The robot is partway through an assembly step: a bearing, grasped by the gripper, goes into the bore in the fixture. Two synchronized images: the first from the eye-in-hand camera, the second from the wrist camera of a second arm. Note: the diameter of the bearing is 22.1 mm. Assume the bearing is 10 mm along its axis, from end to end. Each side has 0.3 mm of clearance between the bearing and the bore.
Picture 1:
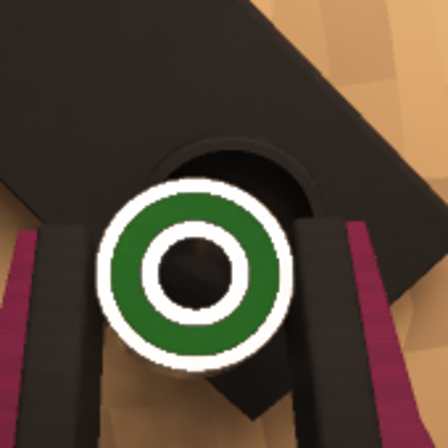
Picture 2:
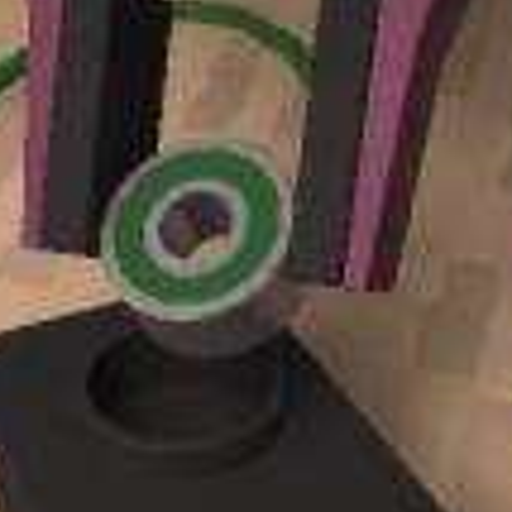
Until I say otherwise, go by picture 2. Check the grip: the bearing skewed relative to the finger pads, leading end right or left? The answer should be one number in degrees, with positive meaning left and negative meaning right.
-3
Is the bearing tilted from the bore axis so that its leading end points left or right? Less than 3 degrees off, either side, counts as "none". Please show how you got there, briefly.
Leading end at (220, 268)
10 mm back along its center line: (195, 224)
If it were straight, that would be at (220, 191)
The difference has a component of 25.8 px left
At about 9.27 px/mm, that's 25.8 / 9.27 = 2.8 mm
Its rear end leans asin(2.8 / 10) = 16° that way, so its leading end points right
Answer: right
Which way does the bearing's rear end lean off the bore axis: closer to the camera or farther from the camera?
closer
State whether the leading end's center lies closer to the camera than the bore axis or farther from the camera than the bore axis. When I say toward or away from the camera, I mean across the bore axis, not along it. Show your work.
Picture 2: leading end at (220, 268), bore at (180, 378)
Picture 1: leading end at (190, 287), bore at (230, 231)
Let g be the gap along the axis, d the offset away from picture 2's camera, and s the offset to the right in picture 2
s ≈ 5.0 mm
In picture 2 it looks 12.3 mm out along the axis: 0.79 g + 0.61 d - 0.01 s = 12.3
In picture 1 it looks 7.0 mm out along the axis: 0.3 g + 0.87 d + 0.38 s = 7.0
Solving: g = 15.1 mm, d = 0.6 mm
Answer: farther
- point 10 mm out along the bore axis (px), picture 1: (229, 255)
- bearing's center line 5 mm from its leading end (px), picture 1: (193, 280)
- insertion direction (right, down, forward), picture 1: [0.06, -0.05, 1.00]
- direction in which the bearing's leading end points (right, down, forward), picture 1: [-0.04, 0.46, 0.89]
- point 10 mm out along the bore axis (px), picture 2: (178, 310)
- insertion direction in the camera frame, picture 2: [0.02, 0.74, 0.67]
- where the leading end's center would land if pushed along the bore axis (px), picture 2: (222, 374)
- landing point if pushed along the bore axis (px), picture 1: (197, 248)
